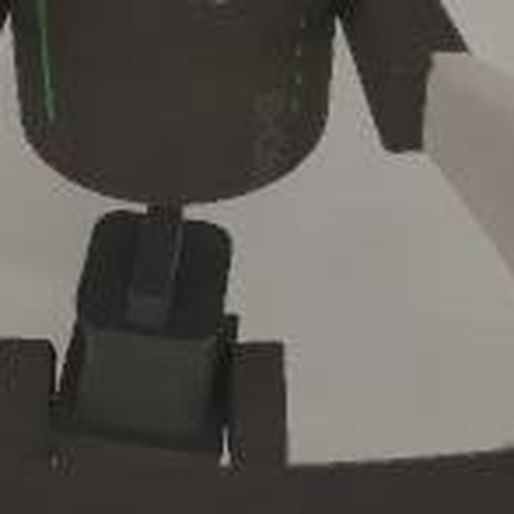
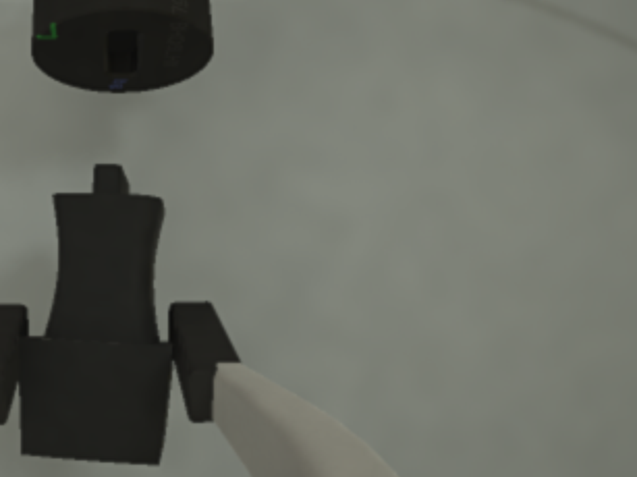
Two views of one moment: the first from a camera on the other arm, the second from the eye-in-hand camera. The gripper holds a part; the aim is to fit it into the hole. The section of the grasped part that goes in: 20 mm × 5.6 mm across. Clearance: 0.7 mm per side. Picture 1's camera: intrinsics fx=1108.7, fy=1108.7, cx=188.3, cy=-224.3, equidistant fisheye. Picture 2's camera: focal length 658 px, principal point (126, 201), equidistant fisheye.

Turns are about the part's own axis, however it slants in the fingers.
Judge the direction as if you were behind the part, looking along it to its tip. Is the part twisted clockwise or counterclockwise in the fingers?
Counterclockwise
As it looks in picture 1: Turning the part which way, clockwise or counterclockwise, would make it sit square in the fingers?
Counterclockwise
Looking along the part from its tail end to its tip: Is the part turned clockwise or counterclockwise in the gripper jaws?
Counterclockwise
